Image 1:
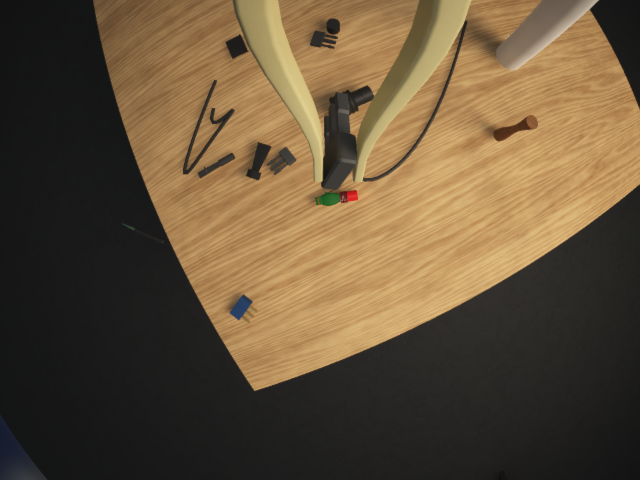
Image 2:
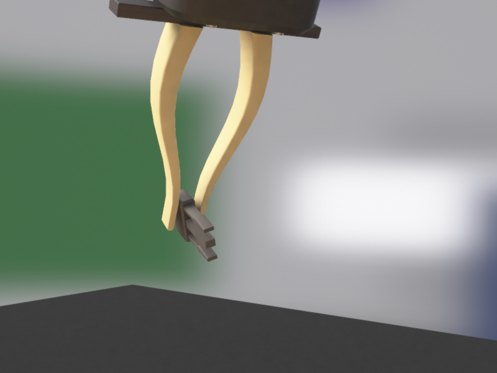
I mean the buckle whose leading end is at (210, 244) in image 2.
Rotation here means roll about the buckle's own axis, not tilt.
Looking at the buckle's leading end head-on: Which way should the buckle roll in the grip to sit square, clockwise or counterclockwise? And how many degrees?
16° clockwise
